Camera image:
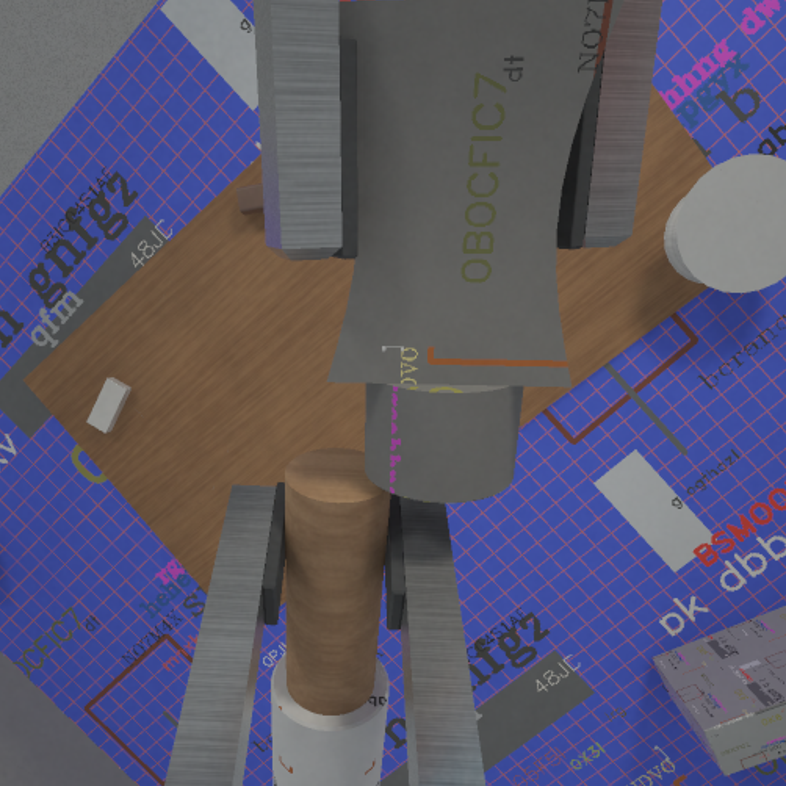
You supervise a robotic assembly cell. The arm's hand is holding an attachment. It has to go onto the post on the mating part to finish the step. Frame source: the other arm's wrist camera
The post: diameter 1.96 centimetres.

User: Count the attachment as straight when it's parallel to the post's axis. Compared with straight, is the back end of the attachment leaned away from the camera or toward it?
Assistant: Away from the camera
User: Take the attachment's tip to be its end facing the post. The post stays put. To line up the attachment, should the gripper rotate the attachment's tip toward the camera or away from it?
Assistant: Rotate the tip 6° away from the camera.
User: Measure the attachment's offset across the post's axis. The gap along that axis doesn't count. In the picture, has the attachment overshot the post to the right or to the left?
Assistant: It has overshot to the right.
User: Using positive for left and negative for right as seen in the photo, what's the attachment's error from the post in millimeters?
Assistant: -17.9 mm
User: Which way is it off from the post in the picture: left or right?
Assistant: Right
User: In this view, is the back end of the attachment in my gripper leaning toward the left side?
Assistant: Yes
